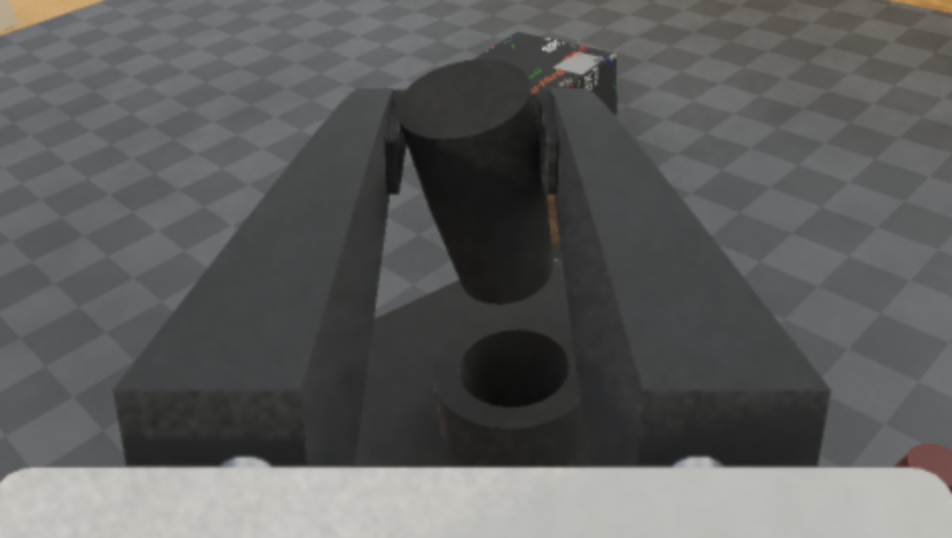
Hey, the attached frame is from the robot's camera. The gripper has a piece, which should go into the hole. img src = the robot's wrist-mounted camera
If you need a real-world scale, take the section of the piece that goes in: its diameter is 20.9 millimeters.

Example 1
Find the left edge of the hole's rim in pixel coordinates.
[459, 371]
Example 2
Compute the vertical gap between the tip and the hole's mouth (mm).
21.9 mm
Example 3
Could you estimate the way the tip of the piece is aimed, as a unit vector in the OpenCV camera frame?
[0.20, 0.81, 0.55]
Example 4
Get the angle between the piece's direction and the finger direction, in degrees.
78°
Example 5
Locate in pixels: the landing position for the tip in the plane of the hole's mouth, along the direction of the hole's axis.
[514, 359]
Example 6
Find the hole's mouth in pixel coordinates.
[513, 366]
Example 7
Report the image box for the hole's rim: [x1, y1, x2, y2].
[459, 329, 569, 407]
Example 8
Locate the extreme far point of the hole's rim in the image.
[510, 330]
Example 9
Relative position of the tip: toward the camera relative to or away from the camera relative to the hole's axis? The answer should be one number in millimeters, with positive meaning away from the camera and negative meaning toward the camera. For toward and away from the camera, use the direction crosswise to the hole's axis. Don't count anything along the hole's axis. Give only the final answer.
1.9
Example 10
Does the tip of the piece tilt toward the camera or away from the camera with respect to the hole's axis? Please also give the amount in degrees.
Away, 6°
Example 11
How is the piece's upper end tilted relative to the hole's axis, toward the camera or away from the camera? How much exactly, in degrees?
Toward, 6°
